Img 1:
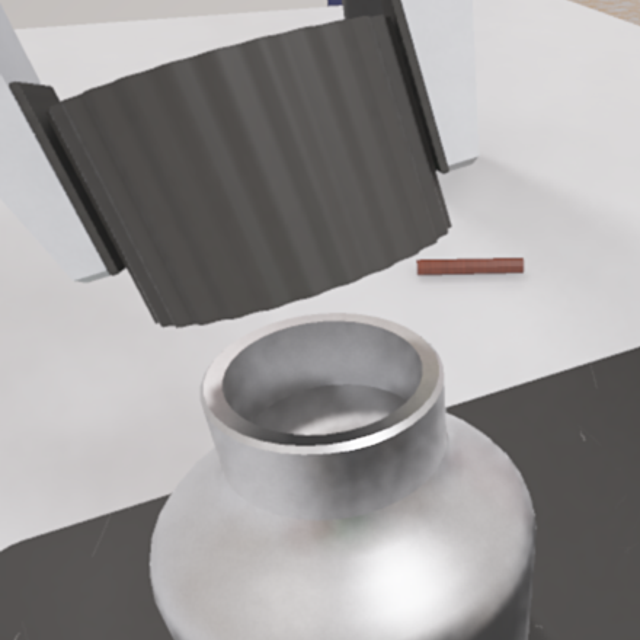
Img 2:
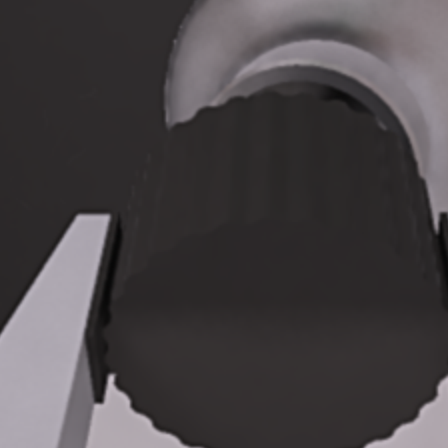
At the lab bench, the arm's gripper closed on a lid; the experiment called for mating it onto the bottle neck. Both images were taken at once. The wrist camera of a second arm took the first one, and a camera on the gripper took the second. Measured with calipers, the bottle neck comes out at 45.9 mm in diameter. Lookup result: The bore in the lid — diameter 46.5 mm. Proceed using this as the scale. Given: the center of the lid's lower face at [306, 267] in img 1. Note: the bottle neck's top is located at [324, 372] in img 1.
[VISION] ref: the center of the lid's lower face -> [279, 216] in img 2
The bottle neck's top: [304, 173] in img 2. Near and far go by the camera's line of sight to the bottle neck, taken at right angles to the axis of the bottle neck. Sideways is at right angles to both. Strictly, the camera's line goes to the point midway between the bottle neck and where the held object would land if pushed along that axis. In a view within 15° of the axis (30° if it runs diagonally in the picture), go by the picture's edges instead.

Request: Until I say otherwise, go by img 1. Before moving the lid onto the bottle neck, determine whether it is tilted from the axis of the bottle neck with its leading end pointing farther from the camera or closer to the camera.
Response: closer
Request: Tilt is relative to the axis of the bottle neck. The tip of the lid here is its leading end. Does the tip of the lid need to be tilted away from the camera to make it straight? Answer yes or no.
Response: yes
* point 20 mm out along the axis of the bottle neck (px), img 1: [308, 276]
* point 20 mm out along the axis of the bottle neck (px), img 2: [281, 212]
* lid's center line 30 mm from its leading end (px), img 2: [279, 346]
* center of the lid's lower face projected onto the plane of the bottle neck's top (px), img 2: [304, 173]
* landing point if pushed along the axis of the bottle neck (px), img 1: [324, 372]
